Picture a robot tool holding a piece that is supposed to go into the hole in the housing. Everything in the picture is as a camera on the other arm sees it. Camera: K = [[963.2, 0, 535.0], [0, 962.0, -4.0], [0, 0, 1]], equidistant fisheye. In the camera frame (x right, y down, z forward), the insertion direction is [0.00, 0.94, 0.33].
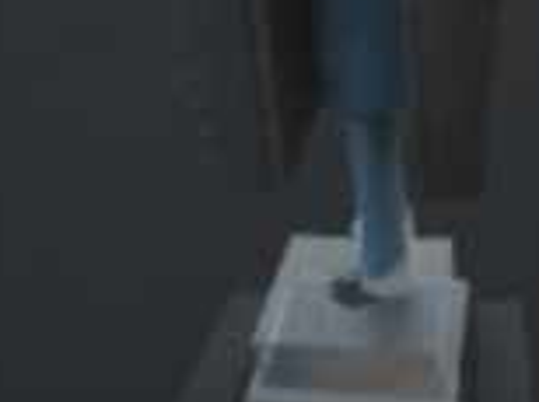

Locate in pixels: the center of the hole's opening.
(357, 288)

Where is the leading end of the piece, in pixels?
(390, 284)

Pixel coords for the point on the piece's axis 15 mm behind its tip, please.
(377, 153)

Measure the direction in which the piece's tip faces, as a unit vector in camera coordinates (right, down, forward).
[0.03, 0.97, 0.24]

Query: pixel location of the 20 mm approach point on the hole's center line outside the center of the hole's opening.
(340, 123)

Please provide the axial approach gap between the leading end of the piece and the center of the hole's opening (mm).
1.5 mm

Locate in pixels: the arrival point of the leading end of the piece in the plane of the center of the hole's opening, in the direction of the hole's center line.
(391, 294)

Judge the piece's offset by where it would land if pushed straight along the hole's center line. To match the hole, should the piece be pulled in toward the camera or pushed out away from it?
Pushed out

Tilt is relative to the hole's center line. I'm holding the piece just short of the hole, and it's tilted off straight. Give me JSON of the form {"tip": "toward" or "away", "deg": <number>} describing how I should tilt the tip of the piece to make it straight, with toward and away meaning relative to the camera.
{"tip": "away", "deg": 6}

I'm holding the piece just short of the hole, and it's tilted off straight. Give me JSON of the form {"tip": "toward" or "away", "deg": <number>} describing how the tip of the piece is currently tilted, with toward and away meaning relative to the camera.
{"tip": "toward", "deg": 6}

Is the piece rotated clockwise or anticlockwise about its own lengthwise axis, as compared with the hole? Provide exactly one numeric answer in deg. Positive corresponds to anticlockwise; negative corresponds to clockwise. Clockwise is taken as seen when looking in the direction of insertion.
0

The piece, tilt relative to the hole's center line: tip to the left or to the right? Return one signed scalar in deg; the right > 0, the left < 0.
0

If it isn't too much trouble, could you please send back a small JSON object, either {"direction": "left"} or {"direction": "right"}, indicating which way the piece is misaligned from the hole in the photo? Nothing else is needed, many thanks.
{"direction": "right"}

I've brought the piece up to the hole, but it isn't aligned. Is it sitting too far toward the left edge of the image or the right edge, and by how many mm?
The right edge, 3.5 mm
